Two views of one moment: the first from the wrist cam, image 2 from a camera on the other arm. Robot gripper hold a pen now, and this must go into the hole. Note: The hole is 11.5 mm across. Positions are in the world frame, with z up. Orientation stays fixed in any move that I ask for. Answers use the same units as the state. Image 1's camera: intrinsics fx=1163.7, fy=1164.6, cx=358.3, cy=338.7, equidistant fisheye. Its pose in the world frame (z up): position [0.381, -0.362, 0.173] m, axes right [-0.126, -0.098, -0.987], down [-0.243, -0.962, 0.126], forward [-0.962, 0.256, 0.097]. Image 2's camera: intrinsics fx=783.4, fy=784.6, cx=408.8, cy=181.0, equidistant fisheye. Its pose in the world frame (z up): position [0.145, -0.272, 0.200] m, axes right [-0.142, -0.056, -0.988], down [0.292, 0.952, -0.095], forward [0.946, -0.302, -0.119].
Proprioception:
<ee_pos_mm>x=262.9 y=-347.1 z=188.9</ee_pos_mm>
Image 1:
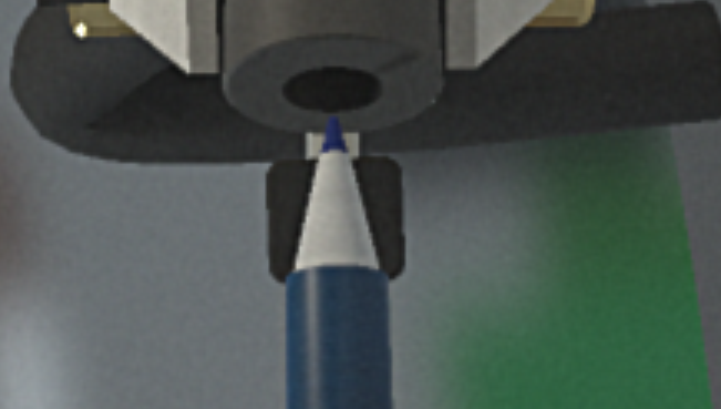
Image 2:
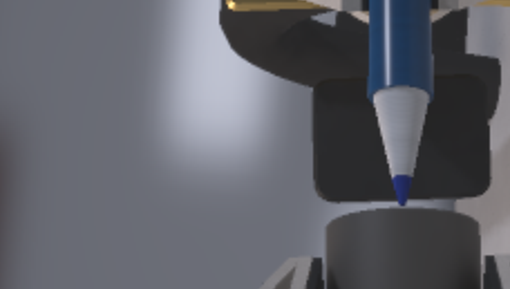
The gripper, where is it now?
x=262.9 y=-347.1 z=188.9
